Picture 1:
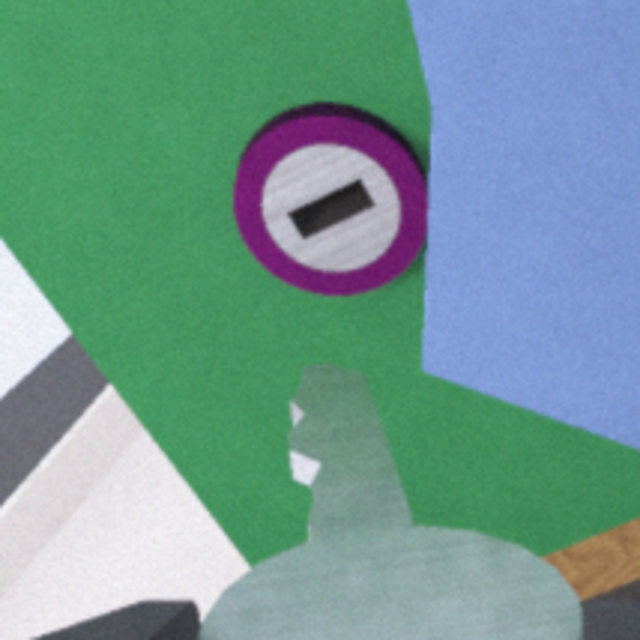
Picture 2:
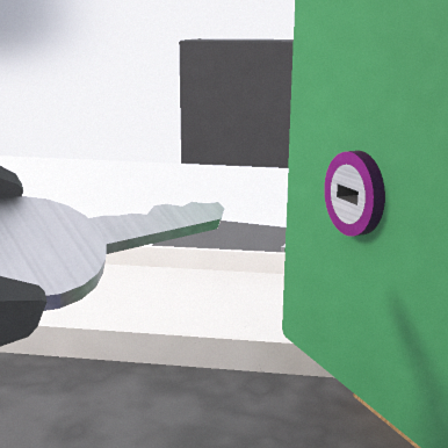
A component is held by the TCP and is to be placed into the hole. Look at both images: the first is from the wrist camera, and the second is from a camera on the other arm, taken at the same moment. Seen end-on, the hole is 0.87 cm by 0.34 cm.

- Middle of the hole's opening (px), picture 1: (331, 209)
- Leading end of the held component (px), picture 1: (316, 378)
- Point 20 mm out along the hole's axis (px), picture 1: (319, 306)
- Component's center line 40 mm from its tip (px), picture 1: (387, 627)
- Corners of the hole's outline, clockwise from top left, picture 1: (286, 213), (360, 178), (376, 205), (303, 239)
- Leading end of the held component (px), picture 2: (220, 210)
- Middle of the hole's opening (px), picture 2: (347, 194)
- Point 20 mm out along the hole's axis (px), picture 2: (273, 202)
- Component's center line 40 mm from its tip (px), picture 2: (44, 247)
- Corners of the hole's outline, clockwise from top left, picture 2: (337, 183), (358, 191), (357, 205), (336, 197)
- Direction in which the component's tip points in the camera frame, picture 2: [0.80, -0.22, 0.55]
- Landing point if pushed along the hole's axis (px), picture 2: (348, 195)
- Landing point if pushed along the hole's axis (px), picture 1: (336, 207)
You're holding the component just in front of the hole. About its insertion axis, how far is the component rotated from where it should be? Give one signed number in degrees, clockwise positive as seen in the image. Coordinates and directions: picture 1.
+25°
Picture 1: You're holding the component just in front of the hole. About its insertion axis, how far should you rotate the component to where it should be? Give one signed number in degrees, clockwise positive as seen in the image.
-25°
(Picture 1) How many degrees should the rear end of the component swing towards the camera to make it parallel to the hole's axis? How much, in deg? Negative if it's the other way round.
-6
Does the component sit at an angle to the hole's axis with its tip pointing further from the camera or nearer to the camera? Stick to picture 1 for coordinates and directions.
Further
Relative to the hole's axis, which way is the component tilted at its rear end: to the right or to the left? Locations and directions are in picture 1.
Right
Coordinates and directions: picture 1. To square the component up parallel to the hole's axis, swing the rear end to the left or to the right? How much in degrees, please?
Left, 10°
